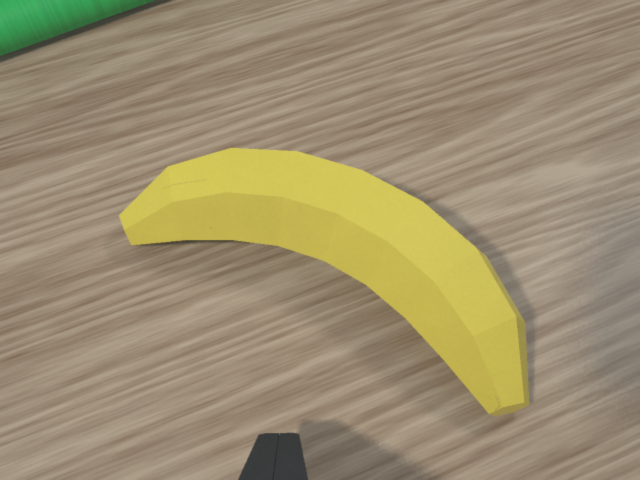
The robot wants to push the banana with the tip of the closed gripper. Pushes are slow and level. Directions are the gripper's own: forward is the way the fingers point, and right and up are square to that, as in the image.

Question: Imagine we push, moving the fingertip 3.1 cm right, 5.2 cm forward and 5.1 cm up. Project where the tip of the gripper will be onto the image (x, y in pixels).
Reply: (394, 172)

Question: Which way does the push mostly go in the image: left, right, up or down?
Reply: up

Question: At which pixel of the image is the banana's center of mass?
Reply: (337, 237)

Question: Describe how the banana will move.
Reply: It slides, and turns counterclockwise by about 35° (seen from above).

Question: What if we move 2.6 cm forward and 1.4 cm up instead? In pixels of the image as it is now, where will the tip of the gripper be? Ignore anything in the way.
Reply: (283, 336)

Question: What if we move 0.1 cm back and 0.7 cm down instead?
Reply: (280, 472)

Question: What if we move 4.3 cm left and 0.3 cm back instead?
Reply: (81, 454)
